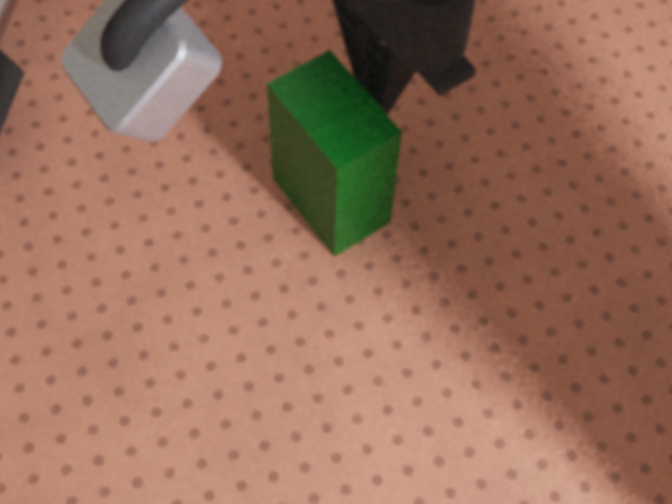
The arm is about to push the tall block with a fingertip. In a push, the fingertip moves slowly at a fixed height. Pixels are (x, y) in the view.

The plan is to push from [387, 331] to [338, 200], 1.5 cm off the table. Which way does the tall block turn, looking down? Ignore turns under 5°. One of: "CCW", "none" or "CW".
none
